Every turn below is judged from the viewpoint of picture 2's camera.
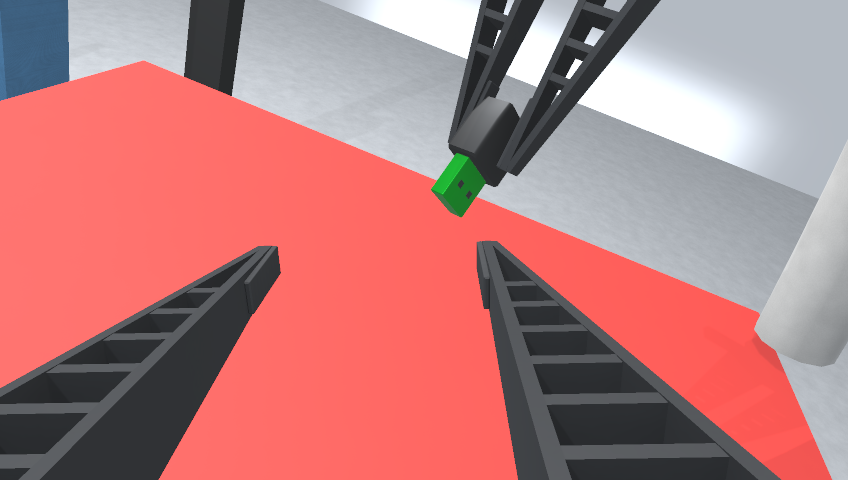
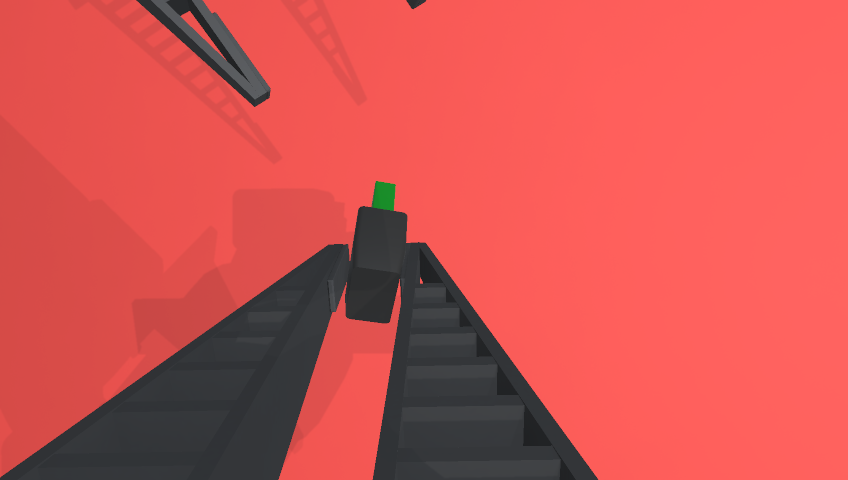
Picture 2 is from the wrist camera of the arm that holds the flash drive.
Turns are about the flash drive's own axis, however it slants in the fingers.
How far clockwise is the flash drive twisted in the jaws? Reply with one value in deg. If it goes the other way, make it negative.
13
